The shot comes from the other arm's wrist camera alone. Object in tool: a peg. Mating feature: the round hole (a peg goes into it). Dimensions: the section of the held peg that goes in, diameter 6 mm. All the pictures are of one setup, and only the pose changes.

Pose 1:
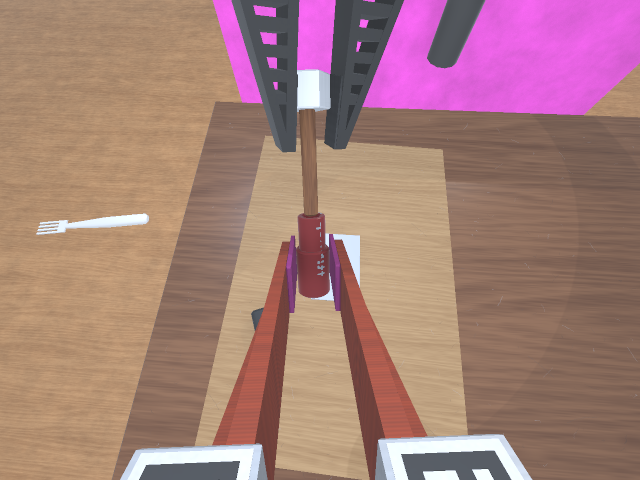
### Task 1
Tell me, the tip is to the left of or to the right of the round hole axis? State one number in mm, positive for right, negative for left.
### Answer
0.0
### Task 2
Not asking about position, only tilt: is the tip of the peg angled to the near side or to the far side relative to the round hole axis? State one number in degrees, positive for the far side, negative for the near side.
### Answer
0
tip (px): [311, 214]
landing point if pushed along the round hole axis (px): [311, 215]

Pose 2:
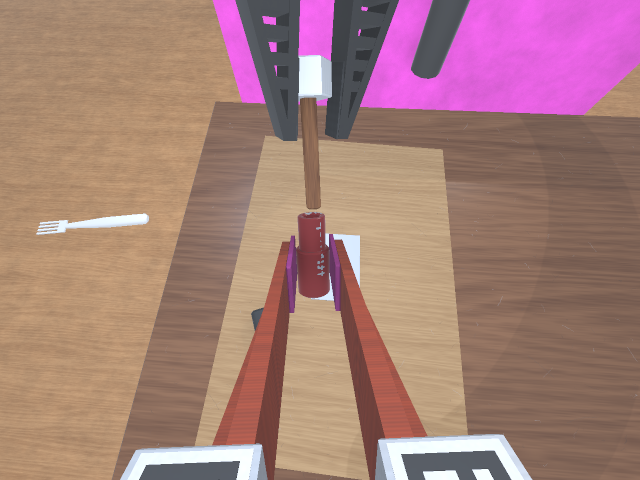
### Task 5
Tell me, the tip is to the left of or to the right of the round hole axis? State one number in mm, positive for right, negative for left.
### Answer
1.2
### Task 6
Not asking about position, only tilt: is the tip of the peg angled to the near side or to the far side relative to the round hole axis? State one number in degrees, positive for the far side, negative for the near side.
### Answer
-1
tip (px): [313, 208]
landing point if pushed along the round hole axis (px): [314, 216]

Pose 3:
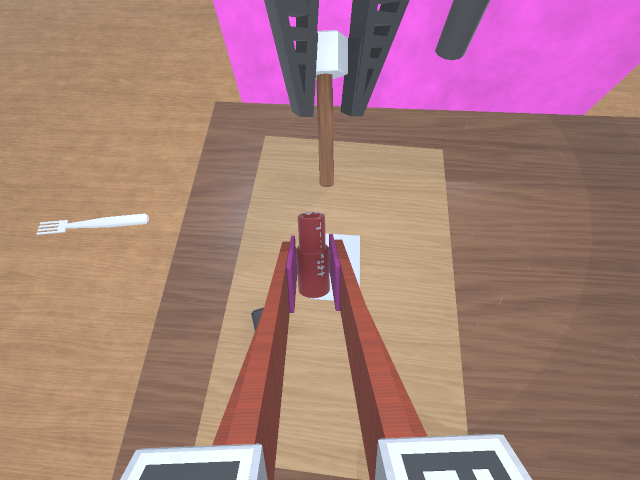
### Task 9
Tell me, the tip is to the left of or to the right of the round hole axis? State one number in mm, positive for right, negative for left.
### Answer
6.9
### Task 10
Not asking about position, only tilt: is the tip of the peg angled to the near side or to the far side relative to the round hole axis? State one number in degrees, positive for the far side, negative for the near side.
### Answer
0
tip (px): [326, 186]
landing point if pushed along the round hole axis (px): [327, 213]
